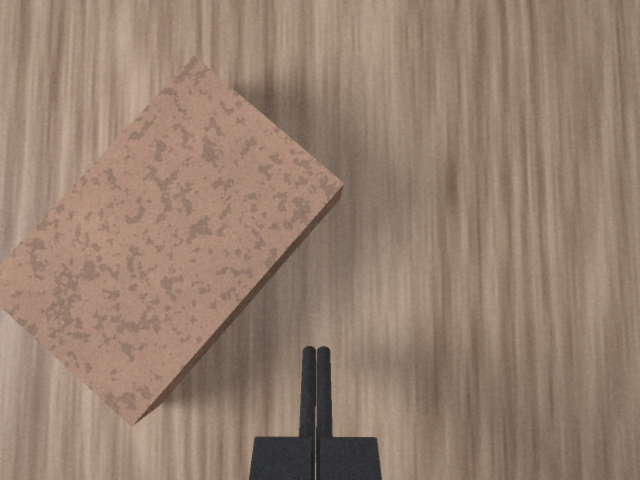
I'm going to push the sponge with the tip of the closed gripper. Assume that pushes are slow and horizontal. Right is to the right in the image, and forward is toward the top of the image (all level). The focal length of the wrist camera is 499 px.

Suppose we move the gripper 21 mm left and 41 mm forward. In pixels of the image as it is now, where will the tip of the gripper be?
[253, 234]

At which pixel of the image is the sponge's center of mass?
[176, 238]

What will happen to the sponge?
It slides, and turns counterclockwise by about 15° (seen from above).

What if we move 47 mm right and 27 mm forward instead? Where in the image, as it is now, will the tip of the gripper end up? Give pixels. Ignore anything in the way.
[456, 276]

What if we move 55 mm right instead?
[481, 358]
